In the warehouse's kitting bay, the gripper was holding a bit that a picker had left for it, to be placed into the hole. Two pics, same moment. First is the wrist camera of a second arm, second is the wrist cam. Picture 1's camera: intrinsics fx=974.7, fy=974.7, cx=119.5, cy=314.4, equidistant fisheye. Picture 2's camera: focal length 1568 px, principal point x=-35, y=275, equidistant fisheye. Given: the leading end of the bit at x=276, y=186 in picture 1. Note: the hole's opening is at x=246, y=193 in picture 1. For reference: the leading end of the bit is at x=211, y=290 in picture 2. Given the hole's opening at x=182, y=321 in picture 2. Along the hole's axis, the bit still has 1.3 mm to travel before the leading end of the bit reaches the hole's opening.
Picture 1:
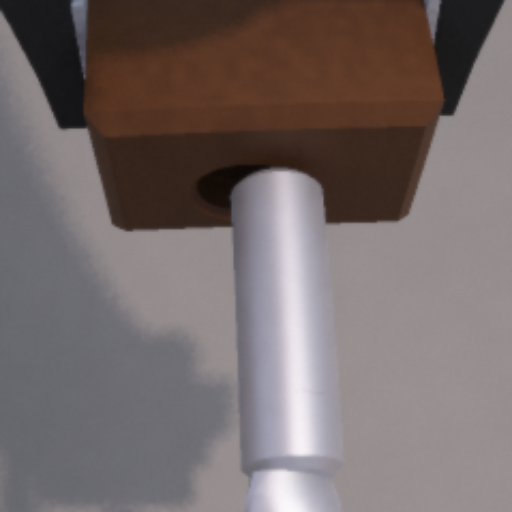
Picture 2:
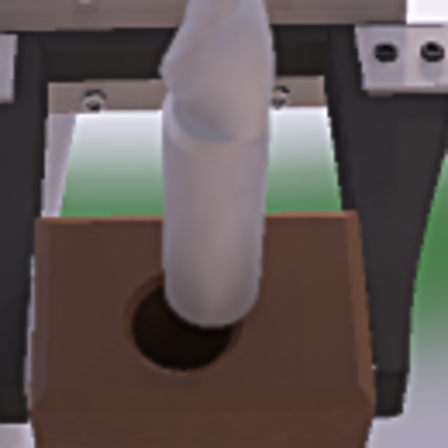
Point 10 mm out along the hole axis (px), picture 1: x=249, y=257
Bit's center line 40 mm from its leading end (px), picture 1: x=292, y=476
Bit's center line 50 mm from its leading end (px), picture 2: x=217, y=52
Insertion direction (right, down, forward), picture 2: [0.12, 0.52, 0.85]
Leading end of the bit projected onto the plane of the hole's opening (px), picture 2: x=211, y=295
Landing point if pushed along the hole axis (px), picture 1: x=275, y=178
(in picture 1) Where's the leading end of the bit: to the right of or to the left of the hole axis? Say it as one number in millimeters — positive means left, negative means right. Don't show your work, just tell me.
-4
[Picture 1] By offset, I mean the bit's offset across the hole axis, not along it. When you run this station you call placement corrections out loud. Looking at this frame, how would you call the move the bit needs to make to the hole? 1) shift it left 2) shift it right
1
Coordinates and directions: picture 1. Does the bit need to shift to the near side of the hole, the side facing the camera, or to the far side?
far
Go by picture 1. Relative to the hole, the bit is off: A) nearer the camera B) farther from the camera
A
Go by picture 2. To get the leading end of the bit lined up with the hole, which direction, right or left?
Left
